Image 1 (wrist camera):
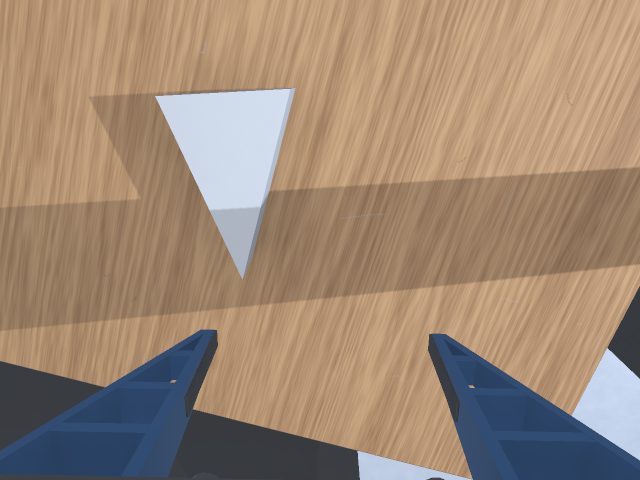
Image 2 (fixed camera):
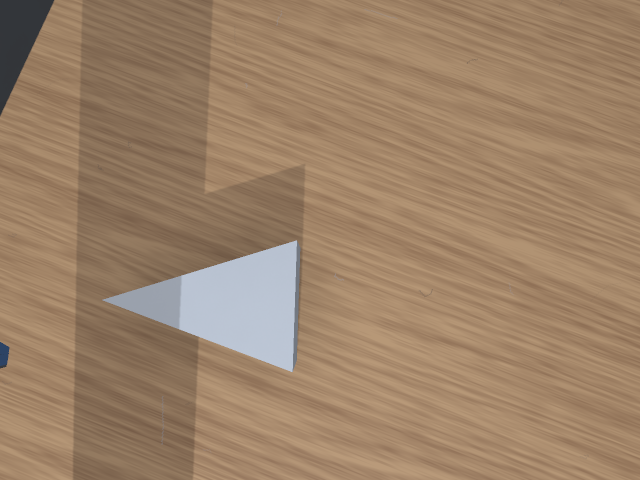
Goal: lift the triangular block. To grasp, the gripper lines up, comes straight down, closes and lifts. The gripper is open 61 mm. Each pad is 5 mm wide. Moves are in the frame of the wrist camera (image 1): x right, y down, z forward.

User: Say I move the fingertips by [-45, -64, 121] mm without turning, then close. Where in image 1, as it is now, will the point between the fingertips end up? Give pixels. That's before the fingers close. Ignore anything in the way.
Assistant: [237, 173]

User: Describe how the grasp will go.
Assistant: It's held firmly, and lifts cleanly.

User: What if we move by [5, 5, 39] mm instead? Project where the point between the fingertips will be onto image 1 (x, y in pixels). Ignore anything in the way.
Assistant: [337, 331]

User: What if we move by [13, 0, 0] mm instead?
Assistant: [367, 339]

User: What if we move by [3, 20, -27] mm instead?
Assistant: [336, 448]

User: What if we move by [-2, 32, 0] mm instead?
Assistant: [315, 450]

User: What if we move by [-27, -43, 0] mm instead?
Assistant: [231, 192]

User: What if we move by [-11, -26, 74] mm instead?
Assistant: [296, 247]

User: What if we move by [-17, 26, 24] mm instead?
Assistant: [272, 403]

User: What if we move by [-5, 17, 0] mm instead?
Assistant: [305, 398]
